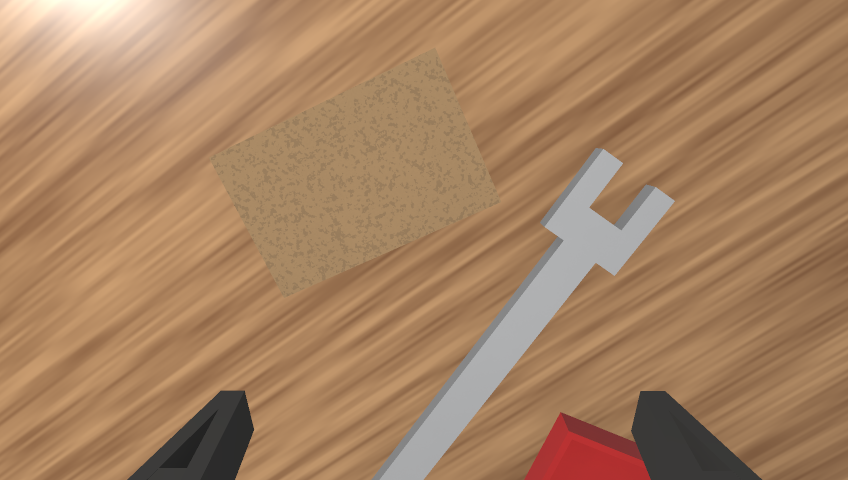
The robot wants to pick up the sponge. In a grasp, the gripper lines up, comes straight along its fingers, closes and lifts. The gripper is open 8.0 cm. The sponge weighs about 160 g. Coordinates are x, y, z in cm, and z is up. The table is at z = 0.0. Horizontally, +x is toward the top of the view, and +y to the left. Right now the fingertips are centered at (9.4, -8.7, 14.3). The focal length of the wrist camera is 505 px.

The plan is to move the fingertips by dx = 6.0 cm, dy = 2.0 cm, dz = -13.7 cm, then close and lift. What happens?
A finger hits the sponge on the way in.
